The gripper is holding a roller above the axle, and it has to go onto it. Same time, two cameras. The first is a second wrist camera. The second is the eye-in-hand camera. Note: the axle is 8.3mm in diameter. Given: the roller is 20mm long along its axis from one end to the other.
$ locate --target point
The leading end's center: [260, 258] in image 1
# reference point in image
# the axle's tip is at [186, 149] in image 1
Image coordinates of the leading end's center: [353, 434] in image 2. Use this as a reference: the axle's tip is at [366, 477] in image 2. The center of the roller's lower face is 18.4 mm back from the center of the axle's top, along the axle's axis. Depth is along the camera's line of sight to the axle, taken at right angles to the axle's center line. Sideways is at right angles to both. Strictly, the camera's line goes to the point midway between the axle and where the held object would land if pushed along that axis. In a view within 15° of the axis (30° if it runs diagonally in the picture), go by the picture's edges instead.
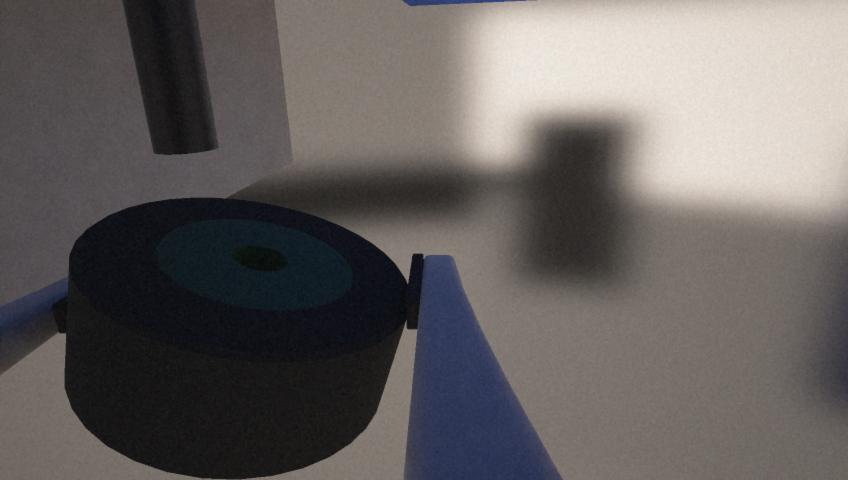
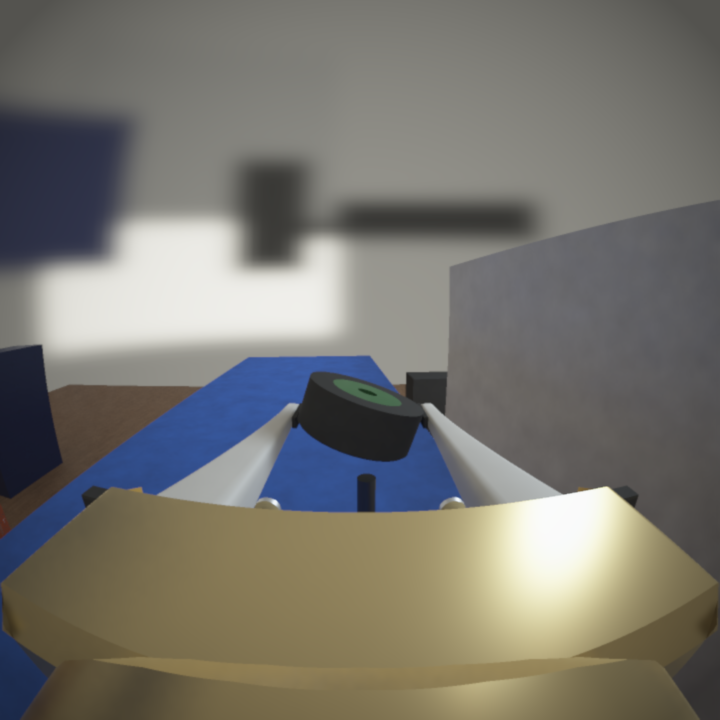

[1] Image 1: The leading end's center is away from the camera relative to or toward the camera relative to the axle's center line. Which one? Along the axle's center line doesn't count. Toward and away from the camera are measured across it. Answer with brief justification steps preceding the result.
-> Image 1: leading end at [260, 258], axle at [186, 149]
Image 2: leading end at [353, 434], axle at [366, 477]
Let g be the gap along the axis, d the offset away from image 1's camera, and s the offset to the right in image 1
s ≈ 7.7 mm
In image 1 it looks 17.9 mm out along the axis: 0.99 g - 0.13 d + 0.01 s = 17.9
In image 2 it looks 18.9 mm out along the axis: 0.88 g + 0.44 d + 0.18 s = 18.9
Solving: g = 18.4 mm, d = 3.0 mm
So: away
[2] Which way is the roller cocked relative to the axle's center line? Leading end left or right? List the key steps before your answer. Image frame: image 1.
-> Leading end at [260, 258]
10 mm back along its center line: [250, 311]
If it were straight, that would be at [269, 314]
The difference has a component of 17.4 px left
At about 6.35 px/mm, that's 17.4 / 6.35 = 2.7 mm
Its rear end leans asin(2.7 / 10) = 16° that way, so its leading end points right
So: right
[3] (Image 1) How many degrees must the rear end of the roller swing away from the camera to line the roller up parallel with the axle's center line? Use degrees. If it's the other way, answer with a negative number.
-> -9
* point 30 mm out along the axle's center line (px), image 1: [222, 341]
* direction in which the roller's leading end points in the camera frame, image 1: [0.28, -0.89, -0.35]
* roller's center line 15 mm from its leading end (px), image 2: [364, 402]
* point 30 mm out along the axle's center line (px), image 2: [366, 413]
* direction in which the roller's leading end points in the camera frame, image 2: [-0.31, 0.94, 0.12]
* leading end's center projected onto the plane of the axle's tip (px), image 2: [353, 471]
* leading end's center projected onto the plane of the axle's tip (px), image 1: [243, 141]
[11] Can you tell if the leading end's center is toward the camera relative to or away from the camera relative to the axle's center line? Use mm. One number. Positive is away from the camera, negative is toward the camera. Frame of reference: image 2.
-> 5.8
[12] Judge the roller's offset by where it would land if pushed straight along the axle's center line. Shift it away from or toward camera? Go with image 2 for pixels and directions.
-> Toward
